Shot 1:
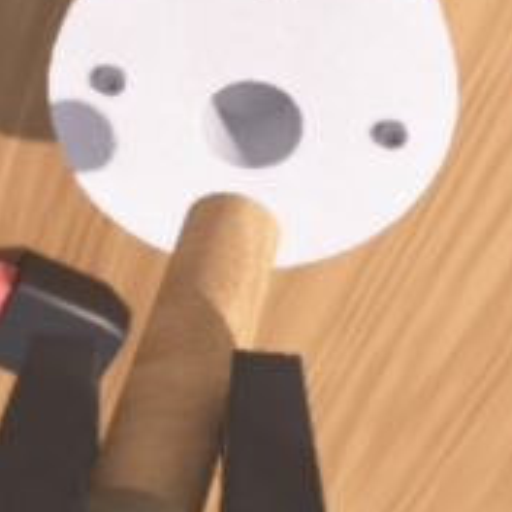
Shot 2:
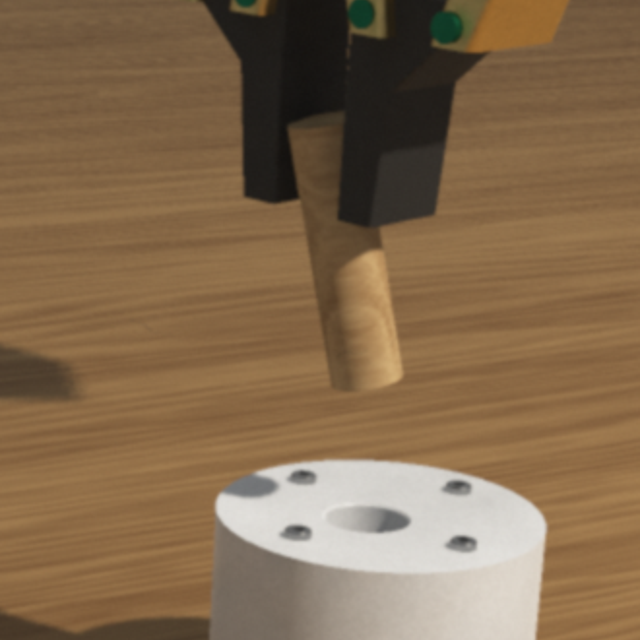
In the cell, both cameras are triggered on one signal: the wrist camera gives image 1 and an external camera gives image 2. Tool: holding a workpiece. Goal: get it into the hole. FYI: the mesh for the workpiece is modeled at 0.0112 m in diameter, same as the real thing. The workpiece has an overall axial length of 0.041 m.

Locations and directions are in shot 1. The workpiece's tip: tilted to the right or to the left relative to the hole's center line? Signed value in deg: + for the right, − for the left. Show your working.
Tip at (232, 229)
30 mm back along its center line: (166, 432)
If it were straight, that would be at (222, 411)
The difference has a component of 55.4 px to the left
At about 10.39 px/mm, that's 55.4 / 10.39 = 5.3 mm
Its back end leans asin(5.3 / 30) = 10° that way, so its tip points to the right
Answer: 10
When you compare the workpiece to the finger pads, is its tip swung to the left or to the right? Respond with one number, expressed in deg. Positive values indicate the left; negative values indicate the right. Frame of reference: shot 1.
-10
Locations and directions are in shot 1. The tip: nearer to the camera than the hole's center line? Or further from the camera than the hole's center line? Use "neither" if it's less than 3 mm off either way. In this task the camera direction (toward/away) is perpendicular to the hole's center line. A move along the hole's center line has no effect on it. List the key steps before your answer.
Shot 1: tip at (232, 229), hole at (249, 127)
Shot 2: tip at (366, 380), hole at (366, 517)
Let g be the gap along the axis, d the offset away from shot 1's camera, and s the offset to the right in shot 1
s ≈ -1.5 mm
In shot 1 it looks 11.7 mm out along the axis: 0.5 g + 0.86 d + 0.01 s = 11.7
In shot 2 it looks 21.3 mm out along the axis: 0.94 g - 0.27 d - 0.2 s = 21.3
Solving: g = 22.5 mm, d = 0.5 mm
Answer: neither
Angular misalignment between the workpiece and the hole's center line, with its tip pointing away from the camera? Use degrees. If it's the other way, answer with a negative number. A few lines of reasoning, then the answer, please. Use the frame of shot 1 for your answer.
Tip at (232, 229)
30 mm back along its center line: (166, 432)
If it were straight, that would be at (222, 411)
The difference has a component of 28.7 px further from the camera
At about 7.42 px/mm, that's 28.7 / 7.42 = 3.9 mm
Its back end leans asin(3.9 / 30) = 7° that way, so its tip points nearer to the camera
Answer: -7
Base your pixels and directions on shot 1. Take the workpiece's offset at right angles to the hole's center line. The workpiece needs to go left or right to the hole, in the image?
Right
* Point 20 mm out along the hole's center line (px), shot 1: (246, 214)
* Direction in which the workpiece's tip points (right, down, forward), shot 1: [0.19, -0.74, 0.65]
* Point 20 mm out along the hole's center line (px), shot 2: (375, 396)
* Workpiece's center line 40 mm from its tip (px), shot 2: (325, 126)
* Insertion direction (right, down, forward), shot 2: [-0.05, 0.94, 0.33]
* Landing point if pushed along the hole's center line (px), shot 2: (357, 516)
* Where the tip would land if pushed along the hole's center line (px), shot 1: (238, 129)
